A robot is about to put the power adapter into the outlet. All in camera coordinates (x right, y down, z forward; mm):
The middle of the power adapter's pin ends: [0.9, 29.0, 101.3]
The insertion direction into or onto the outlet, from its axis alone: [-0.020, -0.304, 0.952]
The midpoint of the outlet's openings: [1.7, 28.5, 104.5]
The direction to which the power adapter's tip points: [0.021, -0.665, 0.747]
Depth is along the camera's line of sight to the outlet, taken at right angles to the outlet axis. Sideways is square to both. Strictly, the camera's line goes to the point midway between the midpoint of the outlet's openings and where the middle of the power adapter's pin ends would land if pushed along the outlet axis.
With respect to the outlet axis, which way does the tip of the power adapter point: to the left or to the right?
right
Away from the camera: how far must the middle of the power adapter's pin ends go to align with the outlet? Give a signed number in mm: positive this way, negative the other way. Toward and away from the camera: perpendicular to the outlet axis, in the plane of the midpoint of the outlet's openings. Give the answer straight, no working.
0.5
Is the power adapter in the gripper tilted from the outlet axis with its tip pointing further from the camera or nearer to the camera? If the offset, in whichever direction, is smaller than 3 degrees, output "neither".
nearer
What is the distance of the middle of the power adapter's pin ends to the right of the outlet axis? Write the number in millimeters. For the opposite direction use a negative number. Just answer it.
-0.9
